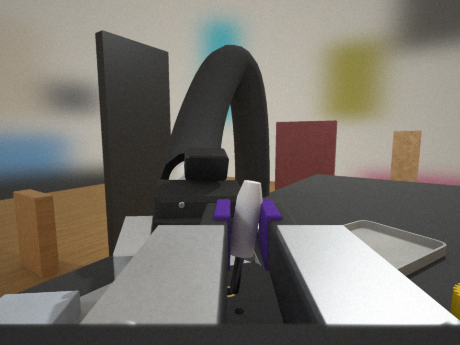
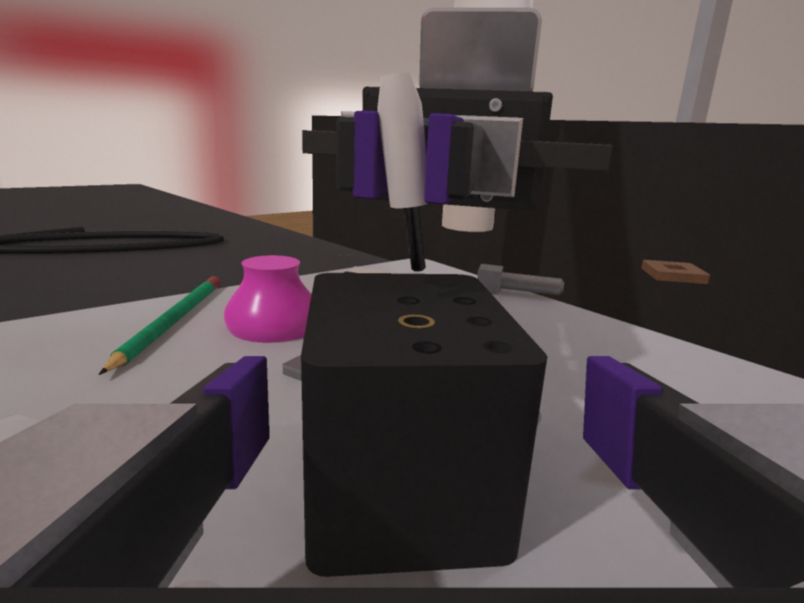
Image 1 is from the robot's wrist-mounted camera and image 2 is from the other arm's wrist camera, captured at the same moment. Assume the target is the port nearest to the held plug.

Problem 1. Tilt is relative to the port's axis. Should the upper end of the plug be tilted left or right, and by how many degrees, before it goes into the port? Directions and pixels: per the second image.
Right, 10 degrees
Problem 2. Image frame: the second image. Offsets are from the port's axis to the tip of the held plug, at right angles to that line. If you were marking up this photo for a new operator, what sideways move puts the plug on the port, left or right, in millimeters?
Left, 2.4 mm
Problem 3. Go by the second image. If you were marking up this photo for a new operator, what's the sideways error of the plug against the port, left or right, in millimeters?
Right, 2.4 mm
